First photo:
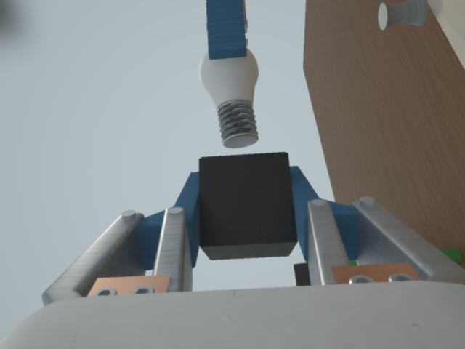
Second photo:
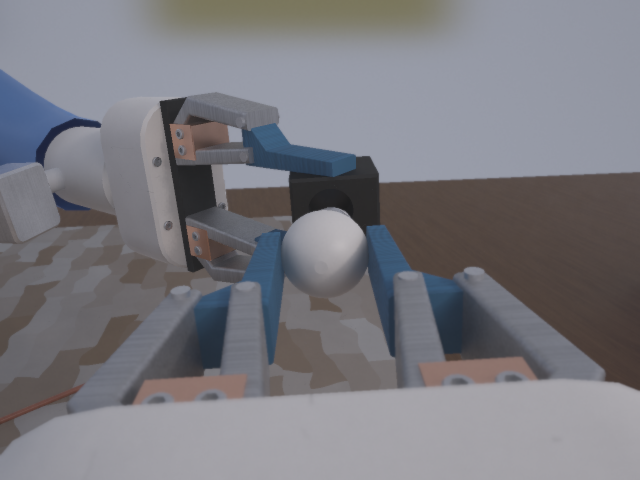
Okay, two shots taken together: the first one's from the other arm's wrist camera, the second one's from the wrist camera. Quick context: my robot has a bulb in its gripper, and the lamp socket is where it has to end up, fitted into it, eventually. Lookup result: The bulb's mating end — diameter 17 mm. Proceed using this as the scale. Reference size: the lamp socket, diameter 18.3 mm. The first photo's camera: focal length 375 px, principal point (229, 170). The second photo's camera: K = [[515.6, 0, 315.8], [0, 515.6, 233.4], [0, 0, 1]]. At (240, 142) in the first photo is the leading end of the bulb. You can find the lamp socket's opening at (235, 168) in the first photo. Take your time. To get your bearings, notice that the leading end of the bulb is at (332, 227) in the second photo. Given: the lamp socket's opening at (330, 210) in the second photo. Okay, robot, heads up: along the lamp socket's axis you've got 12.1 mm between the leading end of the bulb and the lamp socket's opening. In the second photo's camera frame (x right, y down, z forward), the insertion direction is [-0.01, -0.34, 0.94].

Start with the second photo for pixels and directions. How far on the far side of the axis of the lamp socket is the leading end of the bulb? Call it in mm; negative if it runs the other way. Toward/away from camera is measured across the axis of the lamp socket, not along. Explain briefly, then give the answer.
The second photo: leading end at (332, 227), lamp socket at (330, 210)
The first photo: leading end at (240, 142), lamp socket at (235, 168)
Let g be the gap along the axis, d the offset away from the second photo's camera, and s the offset to the right in the second photo
s ≈ -0.2 mm
In the second photo it looks 6.6 mm out along the axis: 0.3 g + 0.95 d = 6.6
In the first photo it looks 11.3 mm out along the axis: 0.93 g - 0.01 d - 0.36 s = 11.3
Solving: g = 12.1 mm, d = 3.1 mm
Answer: 3.1
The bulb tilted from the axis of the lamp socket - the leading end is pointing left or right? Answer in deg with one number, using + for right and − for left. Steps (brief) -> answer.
Leading end at (332, 227)
30 mm back along its center line: (326, 249)
If it were straight, that would be at (335, 258)
The difference has a component of 8.5 px left
At about 3.06 px/mm, that's 8.5 / 3.06 = 2.8 mm
Its tail end leans asin(2.8 / 30) = 5° that way, so its leading end points right
Answer: 5
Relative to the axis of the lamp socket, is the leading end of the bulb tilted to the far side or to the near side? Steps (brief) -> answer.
If it were straight, the bulb would be seen about 20° from end-on
It's seen about 14° from end-on
Its tail end leans 20 - 14 = 6° to the near side, so its leading end points to the far side
Answer: far side
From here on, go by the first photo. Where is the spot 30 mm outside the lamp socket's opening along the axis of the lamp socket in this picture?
(232, 107)
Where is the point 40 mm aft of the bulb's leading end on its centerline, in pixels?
(227, 63)
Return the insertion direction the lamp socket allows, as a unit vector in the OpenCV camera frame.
[0.04, 0.93, -0.36]
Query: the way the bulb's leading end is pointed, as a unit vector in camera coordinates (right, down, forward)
[0.15, 0.95, -0.27]
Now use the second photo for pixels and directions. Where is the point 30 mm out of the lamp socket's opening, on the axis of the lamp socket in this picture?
(333, 236)
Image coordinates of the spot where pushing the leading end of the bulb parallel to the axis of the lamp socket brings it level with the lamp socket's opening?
(330, 218)
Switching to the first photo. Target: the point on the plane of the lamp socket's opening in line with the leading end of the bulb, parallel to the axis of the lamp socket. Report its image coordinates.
(242, 167)
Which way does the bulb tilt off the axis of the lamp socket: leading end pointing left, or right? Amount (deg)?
right, 6°
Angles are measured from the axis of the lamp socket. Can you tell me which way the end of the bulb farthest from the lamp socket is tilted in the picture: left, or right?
Left
